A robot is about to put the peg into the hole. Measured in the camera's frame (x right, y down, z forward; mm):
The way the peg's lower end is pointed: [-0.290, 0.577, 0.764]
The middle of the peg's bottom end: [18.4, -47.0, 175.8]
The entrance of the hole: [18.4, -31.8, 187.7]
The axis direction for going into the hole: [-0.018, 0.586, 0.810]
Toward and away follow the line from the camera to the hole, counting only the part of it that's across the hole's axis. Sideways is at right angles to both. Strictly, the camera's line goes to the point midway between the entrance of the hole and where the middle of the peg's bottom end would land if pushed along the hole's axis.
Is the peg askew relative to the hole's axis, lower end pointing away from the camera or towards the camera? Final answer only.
Towards
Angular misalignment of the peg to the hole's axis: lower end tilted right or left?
Left
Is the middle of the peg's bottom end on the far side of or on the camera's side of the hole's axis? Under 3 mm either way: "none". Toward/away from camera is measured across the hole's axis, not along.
Far side
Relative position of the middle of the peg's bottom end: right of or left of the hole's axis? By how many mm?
1 mm left
